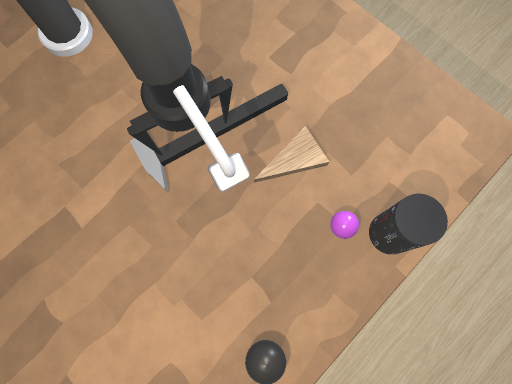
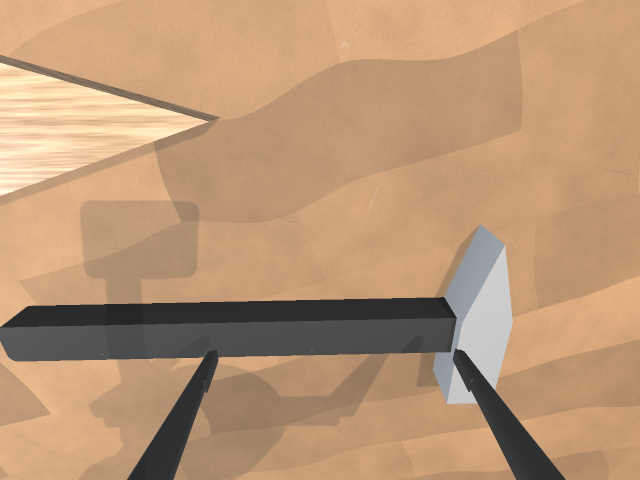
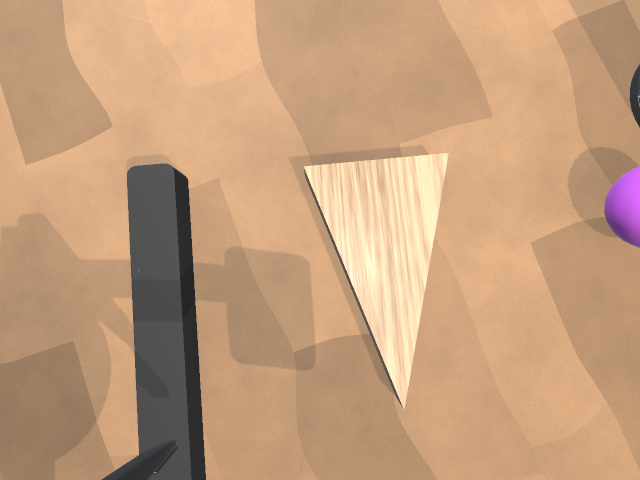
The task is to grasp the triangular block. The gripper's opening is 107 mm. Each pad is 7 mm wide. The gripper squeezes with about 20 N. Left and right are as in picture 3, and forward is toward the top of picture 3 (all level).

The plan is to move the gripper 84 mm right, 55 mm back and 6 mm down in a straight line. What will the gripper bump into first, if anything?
Nothing
